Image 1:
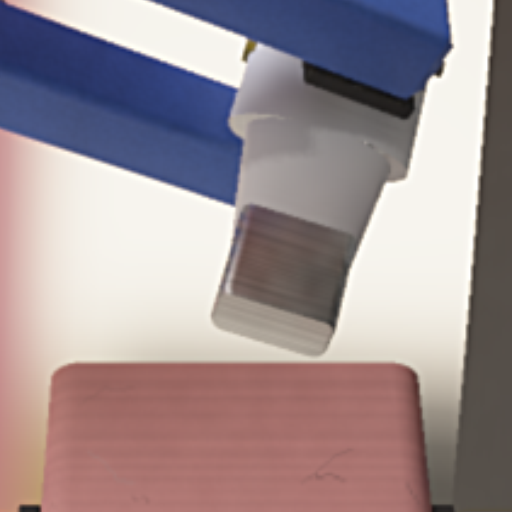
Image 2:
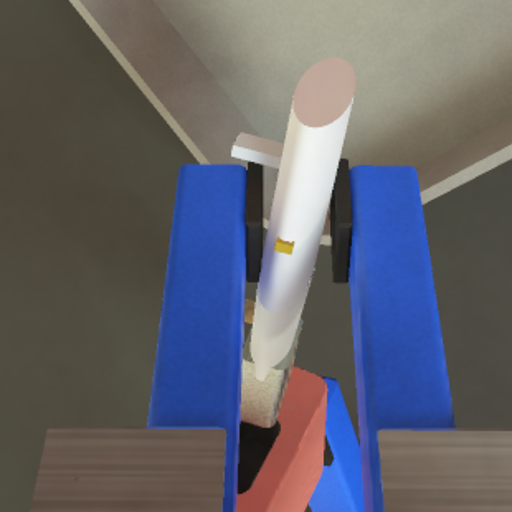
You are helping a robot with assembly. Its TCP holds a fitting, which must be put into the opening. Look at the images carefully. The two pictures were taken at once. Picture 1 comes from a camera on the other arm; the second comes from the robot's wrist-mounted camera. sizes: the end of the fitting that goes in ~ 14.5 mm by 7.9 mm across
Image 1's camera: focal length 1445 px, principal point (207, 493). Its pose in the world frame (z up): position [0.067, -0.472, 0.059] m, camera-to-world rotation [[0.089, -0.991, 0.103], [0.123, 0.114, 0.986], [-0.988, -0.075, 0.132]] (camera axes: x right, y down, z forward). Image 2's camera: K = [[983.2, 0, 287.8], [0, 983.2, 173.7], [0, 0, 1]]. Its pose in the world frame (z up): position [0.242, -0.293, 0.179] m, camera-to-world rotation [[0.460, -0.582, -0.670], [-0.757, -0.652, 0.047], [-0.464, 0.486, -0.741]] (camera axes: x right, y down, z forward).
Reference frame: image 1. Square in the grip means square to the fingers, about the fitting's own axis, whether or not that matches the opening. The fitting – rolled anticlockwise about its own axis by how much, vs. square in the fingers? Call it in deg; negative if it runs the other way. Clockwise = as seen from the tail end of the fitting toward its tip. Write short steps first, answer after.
Across its tip, its midline runs from (215, 309) to (327, 343)
Square in the fingers, that would run from (219, 302) to (323, 349)
So it's rolled about 13° clockwise
=> -13
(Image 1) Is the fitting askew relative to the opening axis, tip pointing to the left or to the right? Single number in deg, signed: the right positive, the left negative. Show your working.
Tip at (271, 326)
30 mm back along its center line: (321, 137)
If it were straight, that would be at (265, 145)
The difference has a component of 55.2 px to the right
At about 7.83 px/mm, that's 55.2 / 7.83 = 7.0 mm
Its tail end leans asin(7.0 / 30) = 13° that way, so its tip points to the left
=> -13
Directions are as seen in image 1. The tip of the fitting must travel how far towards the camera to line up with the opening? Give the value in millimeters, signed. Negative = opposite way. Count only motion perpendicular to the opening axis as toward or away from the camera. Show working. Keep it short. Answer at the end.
Image 1: tip at (271, 326), opening at (233, 412)
Image 2: tip at (260, 395), opening at (239, 448)
Let g be the gap along the axis, d the offset away from image 1's camera, and s the offset to the right in image 1
s ≈ 4.7 mm
In image 1 it looks 10.0 mm out along the axis: 0.8 g - 0.59 d + 0.01 s = 10.0
In image 2 it looks 4.0 mm across the axis (right is positive): -0.86 d + 0.51 s = 4.0
Solving: g = 11.1 mm, d = -1.9 mm
=> -1.9
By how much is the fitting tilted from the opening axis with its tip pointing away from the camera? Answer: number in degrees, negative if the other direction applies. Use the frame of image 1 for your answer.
4
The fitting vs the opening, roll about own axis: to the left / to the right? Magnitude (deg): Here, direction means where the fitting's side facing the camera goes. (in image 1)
11 degrees right
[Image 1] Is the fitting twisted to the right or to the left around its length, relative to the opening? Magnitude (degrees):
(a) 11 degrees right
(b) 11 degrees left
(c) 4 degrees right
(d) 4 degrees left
a
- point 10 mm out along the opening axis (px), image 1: (232, 344)
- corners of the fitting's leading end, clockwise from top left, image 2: (249, 364), (289, 375), (272, 430), (229, 417)
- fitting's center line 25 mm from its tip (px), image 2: (284, 282)
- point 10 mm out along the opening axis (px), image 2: (237, 415)
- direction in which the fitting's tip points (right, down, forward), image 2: [-0.17, 0.84, 0.52]
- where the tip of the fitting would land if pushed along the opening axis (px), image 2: (261, 432)
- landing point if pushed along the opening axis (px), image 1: (274, 401)
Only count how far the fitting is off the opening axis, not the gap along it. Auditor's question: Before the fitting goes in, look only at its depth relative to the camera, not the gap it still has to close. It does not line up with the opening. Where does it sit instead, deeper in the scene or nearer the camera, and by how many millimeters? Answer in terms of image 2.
Deeper in the scene, 3.1 mm
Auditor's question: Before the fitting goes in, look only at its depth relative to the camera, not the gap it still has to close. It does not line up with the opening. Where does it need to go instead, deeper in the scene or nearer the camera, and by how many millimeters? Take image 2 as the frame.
Nearer the camera, 3.1 mm
